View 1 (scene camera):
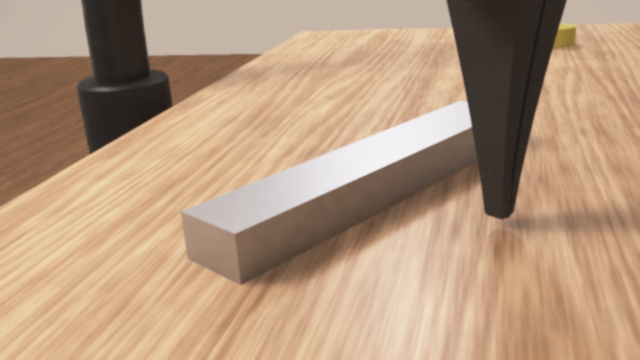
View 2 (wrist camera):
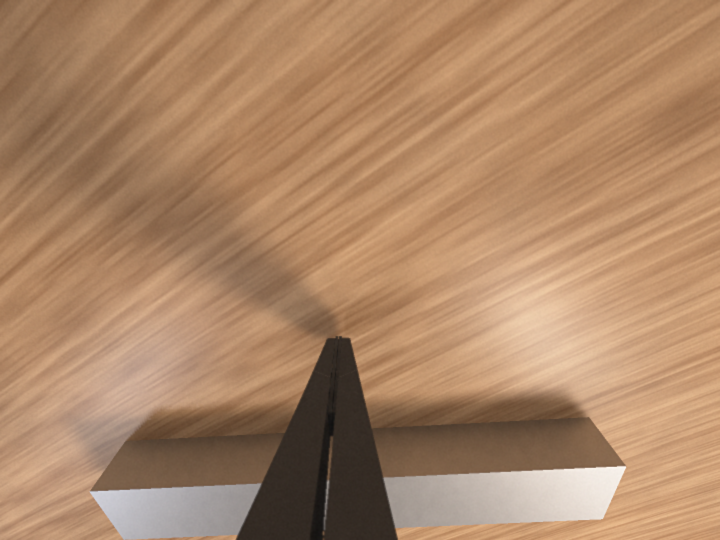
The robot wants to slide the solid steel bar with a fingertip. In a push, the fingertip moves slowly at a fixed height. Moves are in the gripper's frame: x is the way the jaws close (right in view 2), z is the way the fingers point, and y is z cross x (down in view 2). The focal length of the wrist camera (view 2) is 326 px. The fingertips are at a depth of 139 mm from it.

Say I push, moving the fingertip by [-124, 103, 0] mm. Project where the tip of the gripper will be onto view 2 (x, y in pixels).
[127, 495]

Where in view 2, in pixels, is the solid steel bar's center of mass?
[355, 478]

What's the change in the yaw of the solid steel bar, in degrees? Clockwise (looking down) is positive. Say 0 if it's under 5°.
-14

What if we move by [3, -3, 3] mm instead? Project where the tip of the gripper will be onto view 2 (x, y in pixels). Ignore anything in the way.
[346, 336]

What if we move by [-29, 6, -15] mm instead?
[264, 385]
